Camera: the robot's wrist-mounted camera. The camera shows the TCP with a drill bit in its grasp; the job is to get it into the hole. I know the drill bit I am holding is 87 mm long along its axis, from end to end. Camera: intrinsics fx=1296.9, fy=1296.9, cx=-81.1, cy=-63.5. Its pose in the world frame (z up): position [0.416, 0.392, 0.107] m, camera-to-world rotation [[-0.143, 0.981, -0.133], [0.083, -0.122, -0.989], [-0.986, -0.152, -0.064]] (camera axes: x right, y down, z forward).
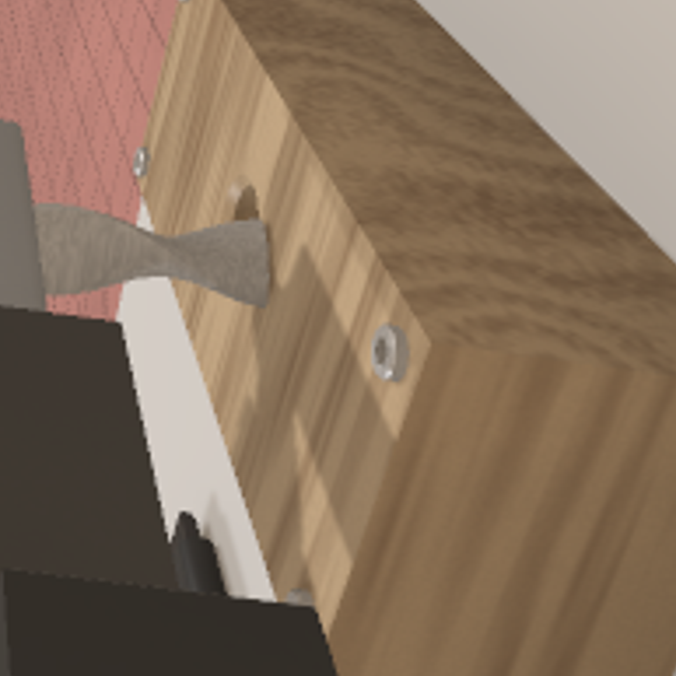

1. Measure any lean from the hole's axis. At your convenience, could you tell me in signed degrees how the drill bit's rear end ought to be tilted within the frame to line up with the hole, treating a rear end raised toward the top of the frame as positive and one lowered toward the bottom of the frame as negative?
+4°

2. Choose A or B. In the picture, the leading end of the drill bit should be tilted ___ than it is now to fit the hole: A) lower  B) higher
A

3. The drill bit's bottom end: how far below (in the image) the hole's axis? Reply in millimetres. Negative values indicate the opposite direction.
+3.9

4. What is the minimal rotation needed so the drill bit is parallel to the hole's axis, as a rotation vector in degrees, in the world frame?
[-2, -4, 0]

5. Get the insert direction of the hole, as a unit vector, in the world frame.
[0.00, 0.00, -1.00]

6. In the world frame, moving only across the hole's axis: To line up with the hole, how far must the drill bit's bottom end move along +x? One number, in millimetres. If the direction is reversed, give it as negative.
-3.1

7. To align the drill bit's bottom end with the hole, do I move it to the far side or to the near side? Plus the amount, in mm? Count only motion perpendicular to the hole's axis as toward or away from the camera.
12.9 mm to the far side

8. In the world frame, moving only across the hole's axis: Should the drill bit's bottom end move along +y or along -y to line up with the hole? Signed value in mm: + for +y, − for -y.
-13.1

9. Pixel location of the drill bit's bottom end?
(262, 263)

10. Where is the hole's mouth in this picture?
(238, 231)

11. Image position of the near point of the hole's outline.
(254, 233)

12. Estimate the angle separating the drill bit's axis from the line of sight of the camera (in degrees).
73

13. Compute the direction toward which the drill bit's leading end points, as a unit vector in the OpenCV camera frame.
[1.00, 0.07, 0.03]

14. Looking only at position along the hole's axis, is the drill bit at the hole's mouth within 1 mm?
Yes

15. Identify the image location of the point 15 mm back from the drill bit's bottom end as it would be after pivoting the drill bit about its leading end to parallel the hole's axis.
(157, 248)

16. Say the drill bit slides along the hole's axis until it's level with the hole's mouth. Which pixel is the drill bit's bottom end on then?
(266, 263)

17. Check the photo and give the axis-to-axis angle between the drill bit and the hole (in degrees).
5
